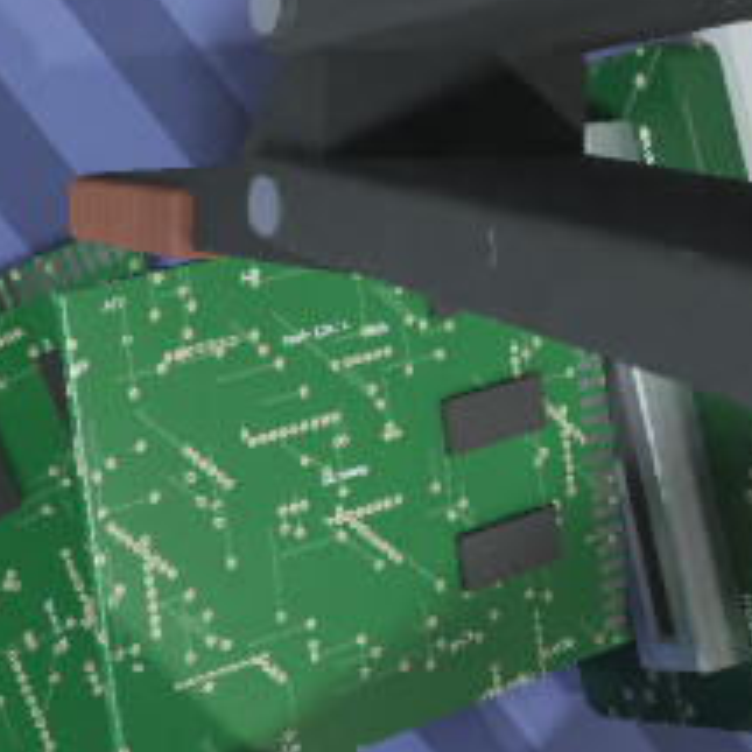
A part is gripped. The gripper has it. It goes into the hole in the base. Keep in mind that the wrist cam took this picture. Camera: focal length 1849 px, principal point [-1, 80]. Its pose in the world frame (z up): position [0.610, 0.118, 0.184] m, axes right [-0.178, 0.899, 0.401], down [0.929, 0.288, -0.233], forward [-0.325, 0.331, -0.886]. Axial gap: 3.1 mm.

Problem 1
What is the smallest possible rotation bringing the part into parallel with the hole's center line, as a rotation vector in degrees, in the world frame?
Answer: [2, 1, -5]
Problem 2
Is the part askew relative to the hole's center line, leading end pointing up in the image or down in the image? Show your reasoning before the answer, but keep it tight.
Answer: Leading end at [603, 407]
50 mm back along its center line: [224, 526]
If it were straight, that would be at [203, 481]
The difference has a component of 48.2 px down in the image
At about 10.86 px/mm, that's 48.2 / 10.86 = 4.4 mm
Its rear end leans asin(4.4 / 50) = 5° that way, so its leading end points up in the image
Final answer: Up
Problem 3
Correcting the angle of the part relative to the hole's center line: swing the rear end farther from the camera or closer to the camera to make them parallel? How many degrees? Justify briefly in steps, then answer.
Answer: If it were straight, the part would be seen about 48° from end-on
It's seen about 47° from end-on
Its rear end leans 48 - 47 = 1° closer to the camera, so its leading end points farther from the camera
Final answer: 1° farther
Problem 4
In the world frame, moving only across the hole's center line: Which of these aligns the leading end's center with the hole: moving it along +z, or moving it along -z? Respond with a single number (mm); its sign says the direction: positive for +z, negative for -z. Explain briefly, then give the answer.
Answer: Move down in the image ≈ -1.1 mm, along [0.93, 0.36, 0.05]
Move farther from the camera ≈ 1.9 mm, along [0.04, 0.02, -1.00]
z: -1.1 × 0.05 + 1.9 × -1.0 = -2.0 mm
Final answer: -2.0
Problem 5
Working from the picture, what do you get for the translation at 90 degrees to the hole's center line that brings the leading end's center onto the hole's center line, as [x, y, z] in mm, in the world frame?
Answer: [-0.9, -0.4, -2.0]
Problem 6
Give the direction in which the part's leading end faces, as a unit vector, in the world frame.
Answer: [-0.44, 0.90, -0.04]
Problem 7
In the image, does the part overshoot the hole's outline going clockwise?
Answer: Yes.
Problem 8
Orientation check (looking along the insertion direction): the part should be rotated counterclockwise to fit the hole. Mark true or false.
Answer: True
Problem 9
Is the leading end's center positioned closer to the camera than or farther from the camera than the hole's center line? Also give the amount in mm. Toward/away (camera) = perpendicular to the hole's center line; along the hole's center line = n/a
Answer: 1.9 mm closer
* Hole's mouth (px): [610, 395]
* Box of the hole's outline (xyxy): [552, 161, 671, 638]
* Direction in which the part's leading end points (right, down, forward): [0.87, -0.14, 0.47]
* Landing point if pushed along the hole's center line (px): [625, 403]
